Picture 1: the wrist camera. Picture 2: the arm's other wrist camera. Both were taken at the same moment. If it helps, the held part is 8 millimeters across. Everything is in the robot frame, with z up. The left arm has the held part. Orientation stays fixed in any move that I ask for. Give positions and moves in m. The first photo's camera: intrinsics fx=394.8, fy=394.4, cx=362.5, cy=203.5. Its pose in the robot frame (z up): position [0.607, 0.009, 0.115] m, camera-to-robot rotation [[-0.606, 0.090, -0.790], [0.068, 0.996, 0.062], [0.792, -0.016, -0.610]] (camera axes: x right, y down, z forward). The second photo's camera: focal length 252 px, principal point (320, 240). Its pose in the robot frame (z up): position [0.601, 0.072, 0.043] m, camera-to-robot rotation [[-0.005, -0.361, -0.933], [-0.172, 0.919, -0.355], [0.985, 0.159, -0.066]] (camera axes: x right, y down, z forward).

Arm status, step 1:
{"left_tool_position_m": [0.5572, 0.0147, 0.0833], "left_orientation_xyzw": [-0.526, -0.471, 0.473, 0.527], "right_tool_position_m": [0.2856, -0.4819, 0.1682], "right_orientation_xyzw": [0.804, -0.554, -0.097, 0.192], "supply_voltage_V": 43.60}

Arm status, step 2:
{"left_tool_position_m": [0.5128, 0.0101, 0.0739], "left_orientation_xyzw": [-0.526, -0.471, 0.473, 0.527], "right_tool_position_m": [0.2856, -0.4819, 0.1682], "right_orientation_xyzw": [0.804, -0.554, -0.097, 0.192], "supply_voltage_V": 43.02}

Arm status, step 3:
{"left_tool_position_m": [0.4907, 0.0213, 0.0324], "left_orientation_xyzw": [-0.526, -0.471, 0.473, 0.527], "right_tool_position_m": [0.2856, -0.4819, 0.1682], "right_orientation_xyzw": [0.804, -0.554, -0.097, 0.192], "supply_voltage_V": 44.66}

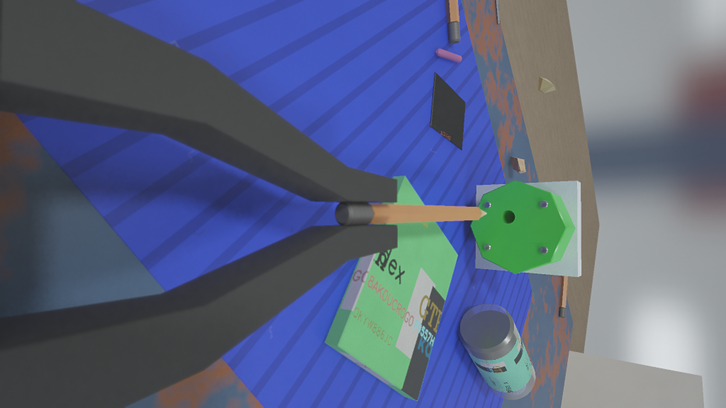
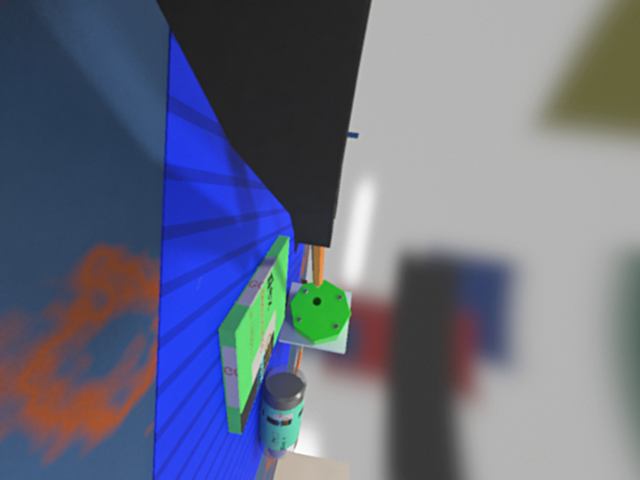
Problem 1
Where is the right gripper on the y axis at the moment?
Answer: -0.4819 m
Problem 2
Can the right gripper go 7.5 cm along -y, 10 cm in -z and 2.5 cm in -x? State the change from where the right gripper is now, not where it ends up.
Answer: [-0.0250, -0.0750, -0.1000]
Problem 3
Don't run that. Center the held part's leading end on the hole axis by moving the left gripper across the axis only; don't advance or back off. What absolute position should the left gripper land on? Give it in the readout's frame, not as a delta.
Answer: [0.4908, 0.0216, 0.0324]
